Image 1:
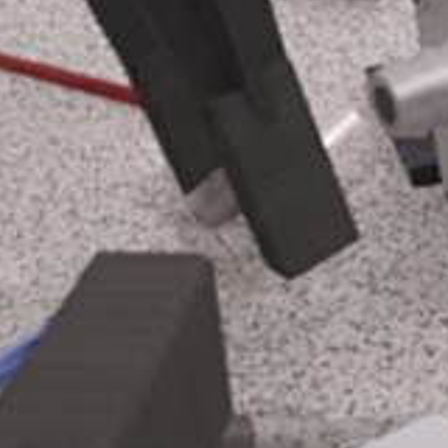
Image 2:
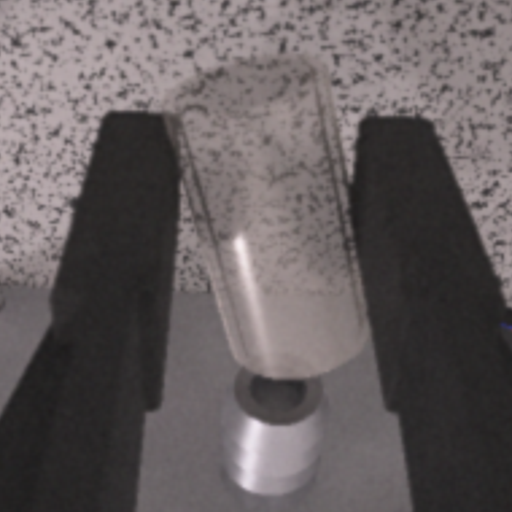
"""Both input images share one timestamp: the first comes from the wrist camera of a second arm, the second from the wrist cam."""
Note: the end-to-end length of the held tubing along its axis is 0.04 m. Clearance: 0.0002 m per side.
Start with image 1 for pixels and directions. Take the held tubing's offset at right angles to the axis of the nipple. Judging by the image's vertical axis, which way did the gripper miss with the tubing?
Down
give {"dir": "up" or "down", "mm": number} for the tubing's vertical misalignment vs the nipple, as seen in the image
{"dir": "down", "mm": 2.2}
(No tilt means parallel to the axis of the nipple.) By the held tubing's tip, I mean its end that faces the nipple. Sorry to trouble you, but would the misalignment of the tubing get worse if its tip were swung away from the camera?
Yes
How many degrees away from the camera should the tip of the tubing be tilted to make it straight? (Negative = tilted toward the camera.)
-8°
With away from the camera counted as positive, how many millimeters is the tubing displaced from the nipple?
4.1 mm
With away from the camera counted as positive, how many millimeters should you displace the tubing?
-4.1 mm
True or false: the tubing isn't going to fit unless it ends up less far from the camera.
True
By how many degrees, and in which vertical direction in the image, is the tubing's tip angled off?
19° up
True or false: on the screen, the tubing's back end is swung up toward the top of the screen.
False
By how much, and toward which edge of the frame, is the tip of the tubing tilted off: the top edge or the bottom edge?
19° toward the top edge
